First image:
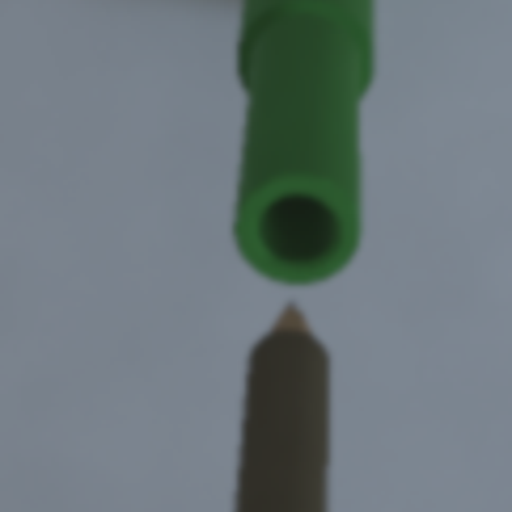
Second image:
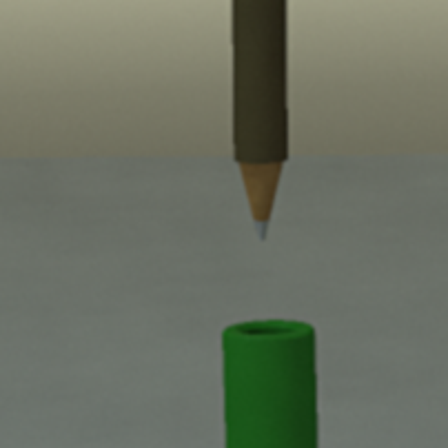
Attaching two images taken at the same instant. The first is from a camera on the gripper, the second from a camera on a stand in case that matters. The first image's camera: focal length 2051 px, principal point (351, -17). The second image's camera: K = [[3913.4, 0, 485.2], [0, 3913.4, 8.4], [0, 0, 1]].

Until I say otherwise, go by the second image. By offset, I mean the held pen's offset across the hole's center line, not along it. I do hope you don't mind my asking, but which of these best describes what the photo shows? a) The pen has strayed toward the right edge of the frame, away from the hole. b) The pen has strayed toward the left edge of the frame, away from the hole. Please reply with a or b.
b

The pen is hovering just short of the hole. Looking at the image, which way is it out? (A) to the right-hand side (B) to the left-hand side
B

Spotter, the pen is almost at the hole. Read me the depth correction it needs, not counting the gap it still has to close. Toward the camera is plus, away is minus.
+1 mm
